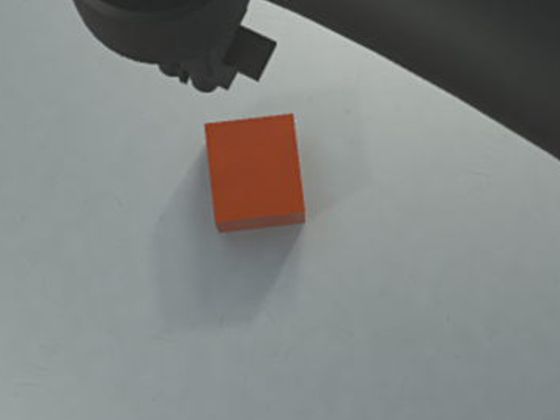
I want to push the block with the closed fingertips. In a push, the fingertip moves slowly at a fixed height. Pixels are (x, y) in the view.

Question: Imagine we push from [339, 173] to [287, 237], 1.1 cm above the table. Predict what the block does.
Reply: It slides, and turns clockwise by about 35° (seen from above).
